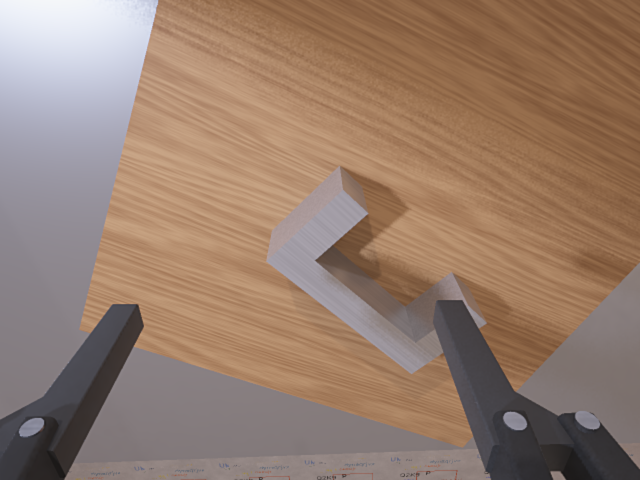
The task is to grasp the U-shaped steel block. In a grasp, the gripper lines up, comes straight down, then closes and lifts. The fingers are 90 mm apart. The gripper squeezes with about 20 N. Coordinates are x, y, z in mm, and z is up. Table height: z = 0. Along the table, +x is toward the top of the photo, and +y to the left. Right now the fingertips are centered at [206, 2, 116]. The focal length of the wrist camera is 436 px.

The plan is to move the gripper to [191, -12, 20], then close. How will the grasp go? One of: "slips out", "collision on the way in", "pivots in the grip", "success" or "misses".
pivots in the grip
